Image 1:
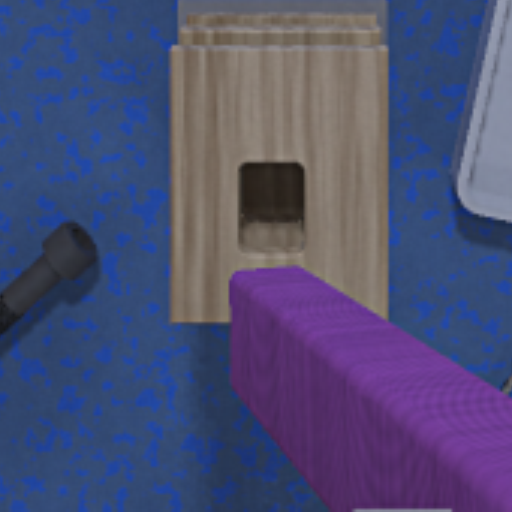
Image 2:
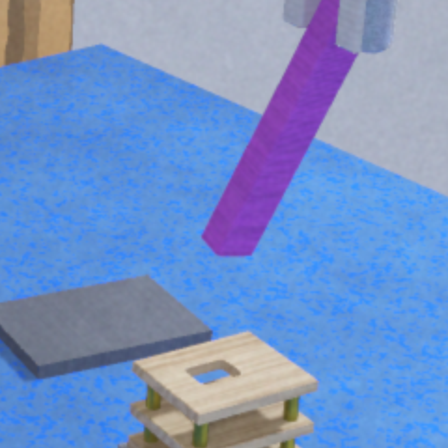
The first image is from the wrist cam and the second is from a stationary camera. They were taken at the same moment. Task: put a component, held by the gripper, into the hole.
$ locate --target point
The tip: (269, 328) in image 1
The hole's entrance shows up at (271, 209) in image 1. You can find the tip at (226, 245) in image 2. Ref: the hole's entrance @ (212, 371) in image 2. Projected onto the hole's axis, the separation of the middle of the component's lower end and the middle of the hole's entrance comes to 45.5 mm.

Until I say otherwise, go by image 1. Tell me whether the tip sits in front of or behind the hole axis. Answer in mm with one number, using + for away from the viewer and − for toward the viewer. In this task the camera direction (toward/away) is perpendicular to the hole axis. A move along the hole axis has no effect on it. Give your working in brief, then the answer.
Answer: Image 1: tip at (269, 328), hole at (271, 209)
Image 2: tip at (226, 245), hole at (212, 371)
Let g be the gap along the axis, d the offset away from image 1's camera, and s the offset to the right in image 1
s ≈ 0.7 mm
In image 1 it looks 14.9 mm out along the axis: 0.34 g + 0.94 d = 14.9
In image 2 it looks 39.6 mm out along the axis: 0.87 g - 0.28 d - 0.4 s = 39.6
Solving: g = 45.6 mm, d = -0.7 mm
Answer: -0.7
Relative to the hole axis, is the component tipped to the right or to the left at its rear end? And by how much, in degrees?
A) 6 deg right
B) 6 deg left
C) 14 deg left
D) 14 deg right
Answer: D
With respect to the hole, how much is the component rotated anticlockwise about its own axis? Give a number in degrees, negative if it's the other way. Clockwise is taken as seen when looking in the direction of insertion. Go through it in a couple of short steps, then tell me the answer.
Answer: Across its tip, its midline runs from (268, 267) to (270, 390)
Matched to the hole, that would run from (268, 267) to (270, 390)
So it's rolled about 0°
Answer: 0
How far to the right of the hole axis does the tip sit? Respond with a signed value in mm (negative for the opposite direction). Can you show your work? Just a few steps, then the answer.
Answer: Tip at (269, 328), hole at (271, 209)
Gap along the axis ≈ 45.5 mm
Pushed straight in, it lands at (276, 205)
Its miss has a component of 4.2 px to the right
Scale that way ≈ 5.84 px/mm
Offset = 4.2 / 5.84 = 0.7 mm
Answer: 0.7
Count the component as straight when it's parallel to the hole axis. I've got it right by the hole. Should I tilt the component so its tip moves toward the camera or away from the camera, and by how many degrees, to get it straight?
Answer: Tip toward the camera, 14°
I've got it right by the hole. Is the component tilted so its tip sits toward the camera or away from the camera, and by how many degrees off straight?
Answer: Tip away from the camera, 14°
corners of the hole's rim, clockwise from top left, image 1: (238, 162), (305, 162), (305, 255), (238, 255)
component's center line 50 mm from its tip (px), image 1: (398, 444)
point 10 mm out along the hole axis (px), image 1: (270, 231)
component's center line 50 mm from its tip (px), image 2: (294, 115)
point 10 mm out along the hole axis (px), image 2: (215, 344)
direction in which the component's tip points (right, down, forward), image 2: [-0.33, 0.81, 0.49]
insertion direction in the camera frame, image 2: [-0.01, 0.92, 0.39]
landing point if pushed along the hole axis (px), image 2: (215, 372)
